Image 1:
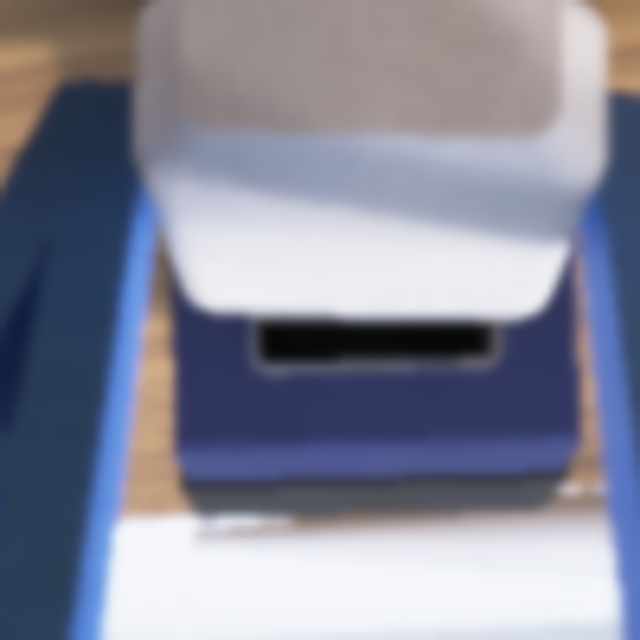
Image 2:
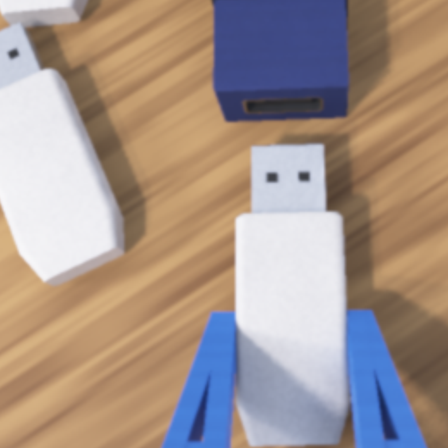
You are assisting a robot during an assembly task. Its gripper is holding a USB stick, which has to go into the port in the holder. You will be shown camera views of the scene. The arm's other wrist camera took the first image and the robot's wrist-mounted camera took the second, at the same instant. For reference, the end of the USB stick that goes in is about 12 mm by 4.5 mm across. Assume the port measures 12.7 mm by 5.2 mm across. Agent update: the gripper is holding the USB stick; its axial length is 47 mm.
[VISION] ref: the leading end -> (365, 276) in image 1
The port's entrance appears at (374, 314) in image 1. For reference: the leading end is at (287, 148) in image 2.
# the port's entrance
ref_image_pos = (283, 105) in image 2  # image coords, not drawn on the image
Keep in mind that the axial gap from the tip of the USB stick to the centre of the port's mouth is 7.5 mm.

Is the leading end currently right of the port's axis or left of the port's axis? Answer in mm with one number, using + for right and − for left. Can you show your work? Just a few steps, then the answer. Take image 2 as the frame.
Leading end at (287, 148), port at (283, 105)
Gap along the axis ≈ 7.5 mm
Pushed straight in, it lands at (286, 107)
Its miss has a component of 3.4 px right
Scale that way ≈ 5.86 px/mm
Offset = 3.4 / 5.86 = 0.6 mm
Final answer: +0.6

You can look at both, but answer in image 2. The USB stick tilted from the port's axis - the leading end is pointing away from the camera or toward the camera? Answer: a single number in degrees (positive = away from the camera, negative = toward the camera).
0

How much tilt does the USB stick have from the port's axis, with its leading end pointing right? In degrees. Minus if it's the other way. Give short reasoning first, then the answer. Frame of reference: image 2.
Leading end at (287, 148)
30 mm back along its center line: (291, 328)
If it were straight, that would be at (290, 328)
The difference has a component of 1.2 px right
At about 6.36 px/mm, that's 1.2 / 6.36 = 0.2 mm
Its rear end leans asin(0.2 / 30) = 0° that way
Final answer: 0

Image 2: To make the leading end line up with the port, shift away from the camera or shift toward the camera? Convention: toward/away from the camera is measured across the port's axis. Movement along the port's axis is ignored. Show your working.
Leading end at (287, 148), port at (283, 105)
Gap along the axis ≈ 7.5 mm
Pushed straight in, it lands at (286, 107)
Its miss has a component of 2.0 px away from the camera
Scale that way ≈ 2.27 px/mm
Offset = 2.0 / 2.27 = 0.9 mm
Final answer: toward

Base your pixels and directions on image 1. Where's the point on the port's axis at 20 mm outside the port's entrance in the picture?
(380, 252)

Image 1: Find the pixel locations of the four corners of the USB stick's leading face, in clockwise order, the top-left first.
(249, 230), (483, 235), (482, 322), (247, 317)

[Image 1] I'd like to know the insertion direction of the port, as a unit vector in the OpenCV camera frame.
[0.00, 0.16, 0.99]

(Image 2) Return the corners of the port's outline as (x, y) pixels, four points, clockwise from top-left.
(244, 100), (320, 98), (320, 109), (247, 112)

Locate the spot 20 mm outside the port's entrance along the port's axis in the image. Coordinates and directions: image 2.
(285, 219)

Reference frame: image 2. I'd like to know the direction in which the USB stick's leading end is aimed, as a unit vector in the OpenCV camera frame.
[-0.02, -0.96, 0.27]

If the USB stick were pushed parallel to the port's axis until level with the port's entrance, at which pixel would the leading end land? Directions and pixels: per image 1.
(364, 297)

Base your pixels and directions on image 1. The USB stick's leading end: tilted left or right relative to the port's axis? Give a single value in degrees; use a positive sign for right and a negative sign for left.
0

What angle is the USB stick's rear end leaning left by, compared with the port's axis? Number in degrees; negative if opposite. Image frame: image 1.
0
